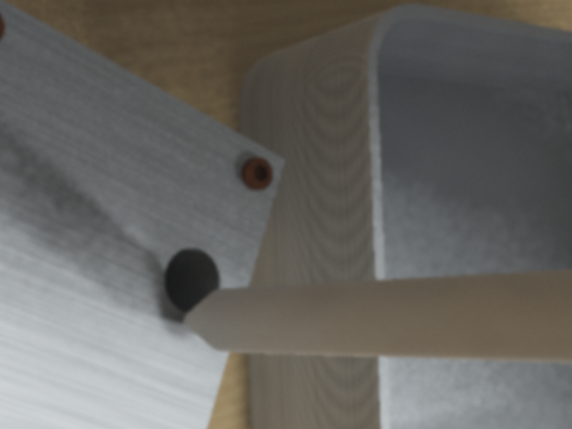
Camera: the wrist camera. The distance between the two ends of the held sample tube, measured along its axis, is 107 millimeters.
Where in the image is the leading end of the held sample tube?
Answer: (190, 320)
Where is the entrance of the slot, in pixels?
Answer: (192, 280)
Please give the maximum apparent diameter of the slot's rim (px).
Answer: 66
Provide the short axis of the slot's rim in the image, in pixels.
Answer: 56
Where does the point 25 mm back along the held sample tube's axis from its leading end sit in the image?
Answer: (289, 319)
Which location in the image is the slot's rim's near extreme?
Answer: (164, 280)
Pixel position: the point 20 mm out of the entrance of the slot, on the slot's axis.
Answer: (261, 277)
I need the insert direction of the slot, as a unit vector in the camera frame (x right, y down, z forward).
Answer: [-0.55, 0.00, 0.84]
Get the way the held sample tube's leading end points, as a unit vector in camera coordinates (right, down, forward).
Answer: [-0.61, 0.01, 0.79]
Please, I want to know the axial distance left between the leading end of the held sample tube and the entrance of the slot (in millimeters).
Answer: 1
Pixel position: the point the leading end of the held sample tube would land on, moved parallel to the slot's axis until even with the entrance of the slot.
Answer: (186, 320)
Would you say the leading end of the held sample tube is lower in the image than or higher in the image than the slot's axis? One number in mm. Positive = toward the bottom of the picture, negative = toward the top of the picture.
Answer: 7
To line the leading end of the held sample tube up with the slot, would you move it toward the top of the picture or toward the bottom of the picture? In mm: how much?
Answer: 7 mm up
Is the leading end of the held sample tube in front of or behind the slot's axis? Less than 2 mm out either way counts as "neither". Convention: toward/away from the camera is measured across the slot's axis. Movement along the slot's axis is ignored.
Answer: neither
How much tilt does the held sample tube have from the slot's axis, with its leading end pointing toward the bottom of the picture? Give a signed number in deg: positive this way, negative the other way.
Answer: 1
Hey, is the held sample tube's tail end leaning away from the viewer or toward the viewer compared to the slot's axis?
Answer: away
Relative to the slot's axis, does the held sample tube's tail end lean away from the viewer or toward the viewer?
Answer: away
